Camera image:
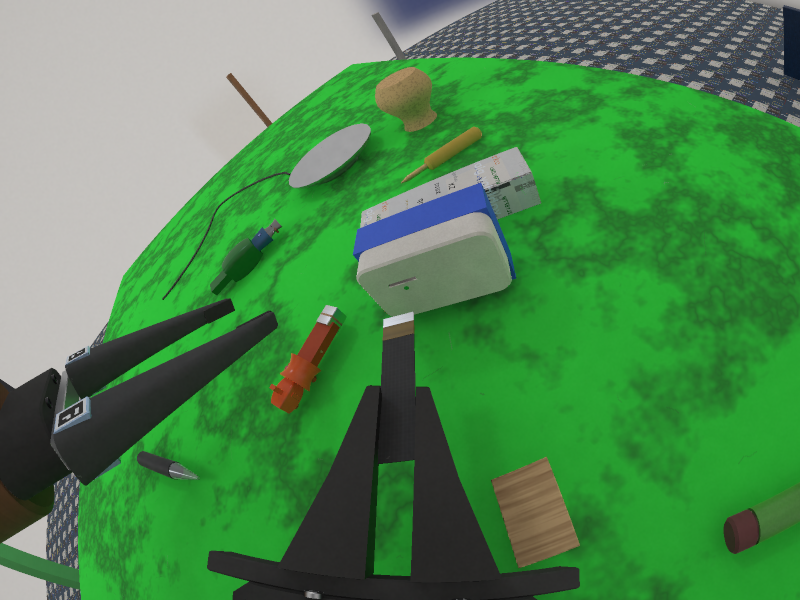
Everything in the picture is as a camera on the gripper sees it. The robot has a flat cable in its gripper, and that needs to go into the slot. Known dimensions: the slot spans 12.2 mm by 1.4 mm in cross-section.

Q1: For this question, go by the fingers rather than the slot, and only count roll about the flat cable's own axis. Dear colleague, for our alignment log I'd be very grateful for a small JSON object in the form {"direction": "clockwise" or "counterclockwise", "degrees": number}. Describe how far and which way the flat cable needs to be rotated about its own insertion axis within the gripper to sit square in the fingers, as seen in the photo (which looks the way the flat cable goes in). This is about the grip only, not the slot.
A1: {"direction": "clockwise", "degrees": 20}

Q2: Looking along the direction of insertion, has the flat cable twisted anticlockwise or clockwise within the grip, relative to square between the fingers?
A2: anticlockwise

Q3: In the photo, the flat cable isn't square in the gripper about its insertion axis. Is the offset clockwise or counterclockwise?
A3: Counterclockwise

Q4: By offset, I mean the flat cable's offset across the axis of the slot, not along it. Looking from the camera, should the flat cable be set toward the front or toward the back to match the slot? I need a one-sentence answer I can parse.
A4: It should be set toward the back.

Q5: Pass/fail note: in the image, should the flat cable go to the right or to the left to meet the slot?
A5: To the right

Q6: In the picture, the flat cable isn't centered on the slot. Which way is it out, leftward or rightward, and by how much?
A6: Leftward, 1 mm

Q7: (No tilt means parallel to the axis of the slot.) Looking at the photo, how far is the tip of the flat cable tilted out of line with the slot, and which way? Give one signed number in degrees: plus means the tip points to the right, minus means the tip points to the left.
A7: -2°

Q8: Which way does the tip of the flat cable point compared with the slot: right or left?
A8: Left

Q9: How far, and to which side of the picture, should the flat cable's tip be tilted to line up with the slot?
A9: 2° to the right

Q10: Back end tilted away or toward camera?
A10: toward

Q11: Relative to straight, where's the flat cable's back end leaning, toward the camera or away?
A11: It's leaning toward the camera.

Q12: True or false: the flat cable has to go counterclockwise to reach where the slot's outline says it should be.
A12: True.

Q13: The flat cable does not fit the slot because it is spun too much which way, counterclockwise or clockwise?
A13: clockwise
